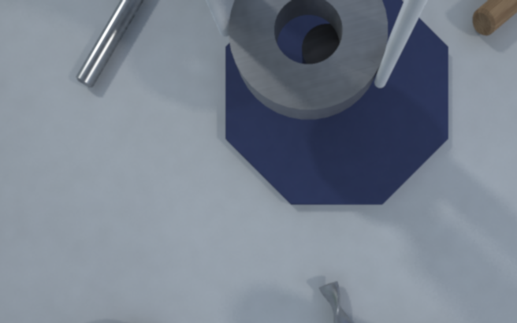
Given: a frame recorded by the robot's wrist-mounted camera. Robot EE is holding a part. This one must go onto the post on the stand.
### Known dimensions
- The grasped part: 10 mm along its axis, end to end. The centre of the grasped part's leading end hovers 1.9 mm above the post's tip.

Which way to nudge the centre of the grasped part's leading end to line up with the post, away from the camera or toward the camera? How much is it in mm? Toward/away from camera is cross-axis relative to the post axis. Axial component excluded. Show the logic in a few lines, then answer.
Leading end at [308, 46], post at [326, 48]
Gap along the axis ≈ 1.9 mm
Pushed straight on, it lands at [308, 49]
Its miss has a component of 1.5 px toward the camera
Scale that way ≈ 2.57 px/mm
Offset = 1.5 / 2.57 = 0.6 mm
Answer: away, 0.6 mm
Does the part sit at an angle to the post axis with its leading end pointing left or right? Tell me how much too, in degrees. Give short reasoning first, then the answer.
Leading end at [308, 46]
10 mm back along its center line: [308, 30]
If it were straight, that would be at [308, 30]
The difference has a component of 0.0 px left
At about 2.82 px/mm, that's 0.0 / 2.82 = 0.0 mm
Its tail end leans asin(0.0 / 10) = 0° that way
Answer: 0°
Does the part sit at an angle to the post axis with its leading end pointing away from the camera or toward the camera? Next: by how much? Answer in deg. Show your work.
If it were straight, the part would be seen about 29° from end-on
It's seen about 29° from end-on
Its tail end leans 29 - 29 = 0°
Answer: 0°
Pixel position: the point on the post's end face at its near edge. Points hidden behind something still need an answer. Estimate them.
[325, 73]
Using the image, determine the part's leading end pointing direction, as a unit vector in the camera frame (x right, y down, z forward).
[0.00, 0.00, 1.00]
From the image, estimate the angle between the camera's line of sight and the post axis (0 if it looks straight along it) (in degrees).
29°
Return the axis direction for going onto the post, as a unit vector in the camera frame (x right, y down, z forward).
[0.00, 0.00, 1.00]
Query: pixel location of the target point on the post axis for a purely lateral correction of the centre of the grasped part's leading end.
[327, 45]
